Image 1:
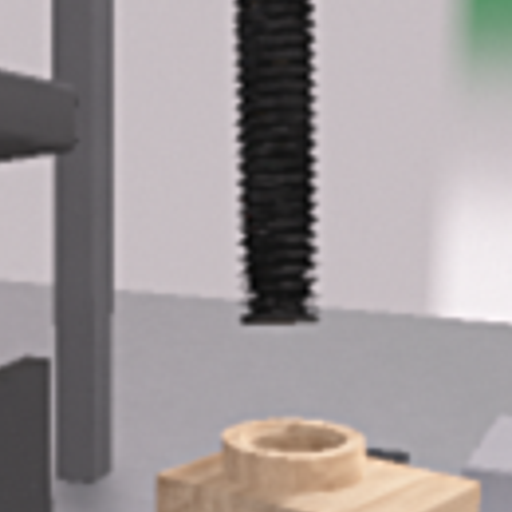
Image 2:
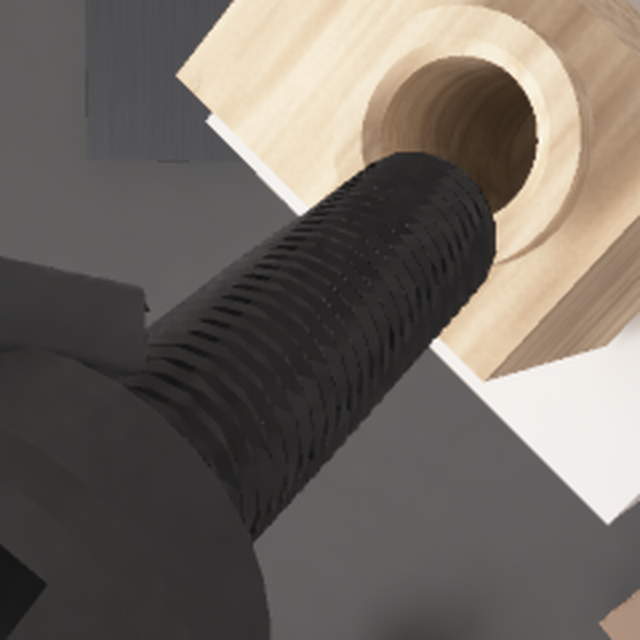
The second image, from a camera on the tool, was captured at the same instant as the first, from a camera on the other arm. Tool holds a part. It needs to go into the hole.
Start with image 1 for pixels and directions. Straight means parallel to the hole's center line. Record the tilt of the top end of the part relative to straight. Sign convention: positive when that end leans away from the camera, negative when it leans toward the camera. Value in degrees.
13°
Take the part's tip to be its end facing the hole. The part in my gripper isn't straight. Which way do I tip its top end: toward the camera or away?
Toward the camera.
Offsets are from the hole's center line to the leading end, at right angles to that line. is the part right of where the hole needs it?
no
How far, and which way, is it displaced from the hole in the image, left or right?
4.1 mm left
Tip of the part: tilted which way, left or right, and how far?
3° to the right
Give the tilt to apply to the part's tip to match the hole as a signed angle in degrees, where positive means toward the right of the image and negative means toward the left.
-3°
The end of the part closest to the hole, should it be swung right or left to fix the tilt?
It should be swung left.
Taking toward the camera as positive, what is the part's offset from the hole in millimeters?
-11.2 mm
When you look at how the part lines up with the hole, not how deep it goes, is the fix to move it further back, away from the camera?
No
